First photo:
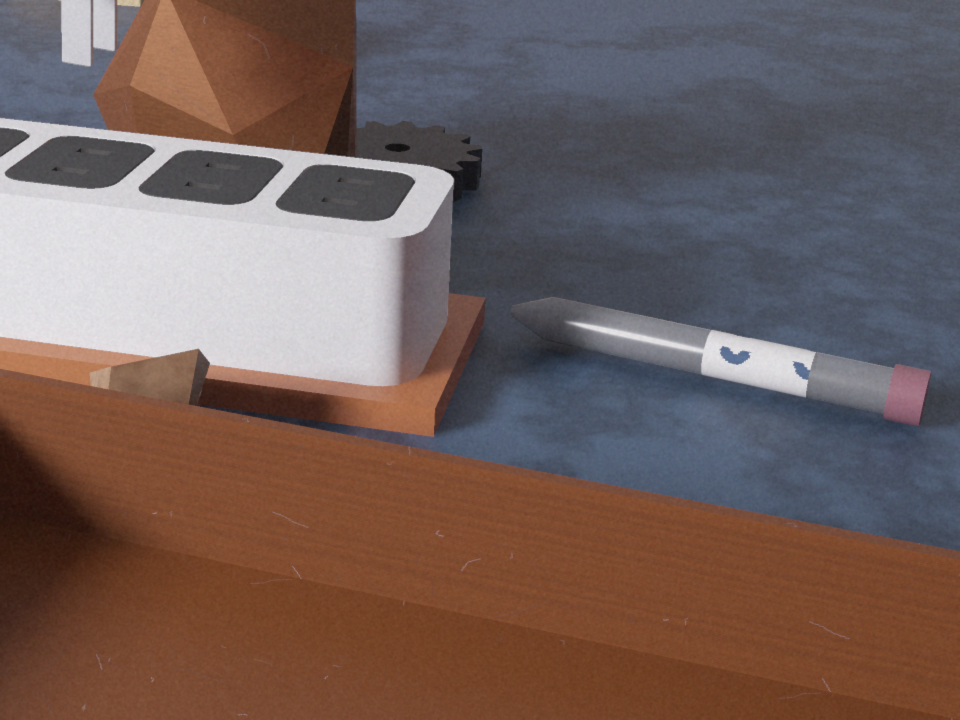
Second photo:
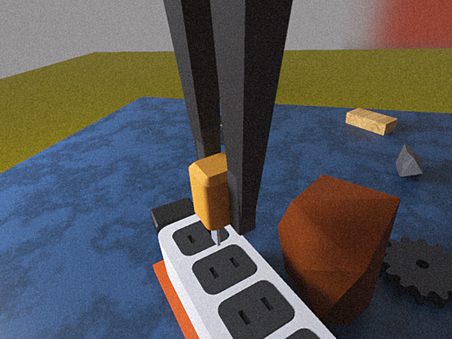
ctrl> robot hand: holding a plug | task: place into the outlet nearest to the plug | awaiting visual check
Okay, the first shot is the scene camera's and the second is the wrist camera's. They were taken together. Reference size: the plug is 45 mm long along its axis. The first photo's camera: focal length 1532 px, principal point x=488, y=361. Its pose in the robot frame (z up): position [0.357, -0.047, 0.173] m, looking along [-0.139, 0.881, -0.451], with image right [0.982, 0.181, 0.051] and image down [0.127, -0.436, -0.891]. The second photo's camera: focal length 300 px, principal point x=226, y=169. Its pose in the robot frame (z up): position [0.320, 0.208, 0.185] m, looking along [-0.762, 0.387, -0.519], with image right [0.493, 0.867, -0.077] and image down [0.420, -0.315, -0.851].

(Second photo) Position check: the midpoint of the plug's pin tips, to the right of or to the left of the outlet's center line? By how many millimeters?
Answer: 3.3 mm right
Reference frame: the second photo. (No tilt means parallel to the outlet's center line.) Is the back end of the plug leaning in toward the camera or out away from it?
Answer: toward
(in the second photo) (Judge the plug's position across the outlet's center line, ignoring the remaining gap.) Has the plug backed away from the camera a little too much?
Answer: No
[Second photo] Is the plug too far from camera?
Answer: No
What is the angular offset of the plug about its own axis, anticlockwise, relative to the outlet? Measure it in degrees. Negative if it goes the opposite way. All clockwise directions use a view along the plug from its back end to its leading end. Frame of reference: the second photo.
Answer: 0
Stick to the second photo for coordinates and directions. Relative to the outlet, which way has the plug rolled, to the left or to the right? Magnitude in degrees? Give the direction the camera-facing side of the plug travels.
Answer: 0 deg
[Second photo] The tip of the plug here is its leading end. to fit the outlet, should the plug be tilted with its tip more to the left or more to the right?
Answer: right
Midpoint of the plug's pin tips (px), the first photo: x=90, y=56
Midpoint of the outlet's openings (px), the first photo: x=82, y=160
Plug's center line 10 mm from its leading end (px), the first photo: x=89, y=10
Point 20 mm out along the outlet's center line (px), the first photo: x=75, y=72
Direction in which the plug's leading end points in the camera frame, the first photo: [-0.12, 0.88, 0.46]
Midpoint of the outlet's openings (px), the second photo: x=224, y=267
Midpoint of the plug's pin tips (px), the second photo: x=227, y=236
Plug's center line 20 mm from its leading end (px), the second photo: x=225, y=207
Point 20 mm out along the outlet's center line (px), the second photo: x=221, y=240
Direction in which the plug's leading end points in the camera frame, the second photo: [0.04, 0.82, 0.57]
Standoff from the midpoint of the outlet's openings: 22.9 mm
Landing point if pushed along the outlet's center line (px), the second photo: x=230, y=268
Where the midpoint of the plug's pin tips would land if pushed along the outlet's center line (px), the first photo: x=96, y=158
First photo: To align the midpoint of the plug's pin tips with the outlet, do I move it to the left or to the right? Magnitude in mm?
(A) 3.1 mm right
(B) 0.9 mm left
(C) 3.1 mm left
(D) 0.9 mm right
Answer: C
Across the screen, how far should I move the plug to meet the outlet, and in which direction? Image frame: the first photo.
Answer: 3.1 mm to the left
